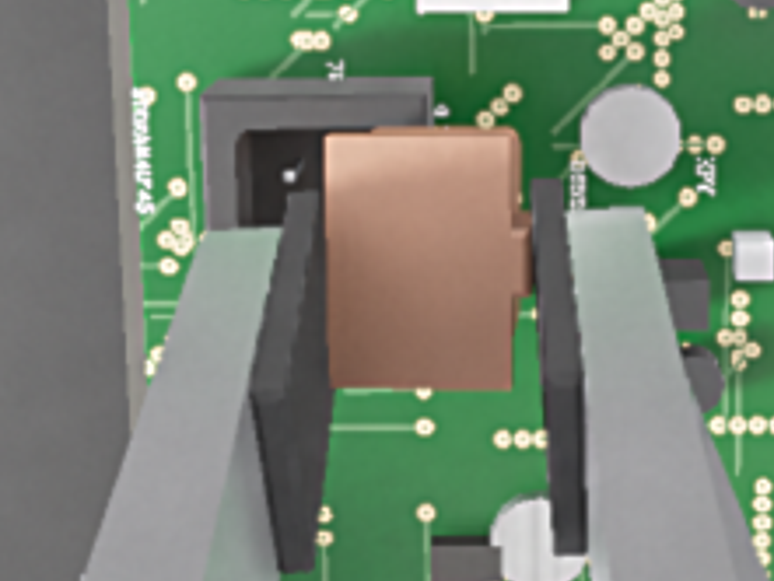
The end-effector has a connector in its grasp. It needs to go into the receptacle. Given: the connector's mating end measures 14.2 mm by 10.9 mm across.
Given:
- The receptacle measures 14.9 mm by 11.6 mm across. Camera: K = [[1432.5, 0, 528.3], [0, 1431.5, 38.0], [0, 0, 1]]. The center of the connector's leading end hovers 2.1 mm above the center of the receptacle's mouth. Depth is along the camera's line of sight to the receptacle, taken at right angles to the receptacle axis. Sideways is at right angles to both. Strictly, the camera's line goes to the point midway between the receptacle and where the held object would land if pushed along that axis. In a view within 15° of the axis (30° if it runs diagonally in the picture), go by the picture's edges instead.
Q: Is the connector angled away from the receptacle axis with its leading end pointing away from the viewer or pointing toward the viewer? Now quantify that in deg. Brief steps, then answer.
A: If it were straight, the connector would be seen about 17° from end-on
It's seen about 11° from end-on
Its tail end leans 17 - 11 = 6° toward the viewer, so its leading end points away from the viewer
=> 6° away
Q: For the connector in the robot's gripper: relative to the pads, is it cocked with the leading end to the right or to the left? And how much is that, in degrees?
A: 4° right
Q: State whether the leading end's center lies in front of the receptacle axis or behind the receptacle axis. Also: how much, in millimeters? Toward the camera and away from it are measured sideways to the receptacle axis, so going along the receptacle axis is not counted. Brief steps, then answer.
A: Leading end at [444, 225], receptacle at [316, 227]
Gap along the axis ≈ 2.1 mm
Pushed straight in, it lands at [445, 217]
Its miss has a component of 52.5 px toward the viewer
Scale that way ≈ 13.19 px/mm
Offset = 52.5 / 13.19 = 4.0 mm
=> 4.0 mm in front
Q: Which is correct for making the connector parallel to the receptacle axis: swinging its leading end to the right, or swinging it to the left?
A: Left
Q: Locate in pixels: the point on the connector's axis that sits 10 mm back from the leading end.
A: [427, 250]
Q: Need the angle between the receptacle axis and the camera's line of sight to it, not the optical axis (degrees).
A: 18
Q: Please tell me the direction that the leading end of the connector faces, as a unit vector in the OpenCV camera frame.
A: [0.05, -0.03, 1.00]
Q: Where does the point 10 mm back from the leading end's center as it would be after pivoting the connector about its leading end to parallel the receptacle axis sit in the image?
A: [435, 268]
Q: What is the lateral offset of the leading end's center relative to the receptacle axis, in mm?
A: 9.5
